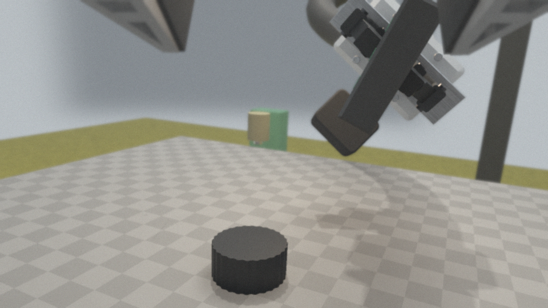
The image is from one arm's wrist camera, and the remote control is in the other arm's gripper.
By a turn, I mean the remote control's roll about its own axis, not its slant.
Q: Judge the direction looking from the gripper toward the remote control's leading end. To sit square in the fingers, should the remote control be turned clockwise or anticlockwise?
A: anticlockwise
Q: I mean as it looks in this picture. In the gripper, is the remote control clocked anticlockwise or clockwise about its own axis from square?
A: anticlockwise
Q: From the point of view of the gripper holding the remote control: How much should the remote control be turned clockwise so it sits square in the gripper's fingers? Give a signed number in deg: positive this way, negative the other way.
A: -15
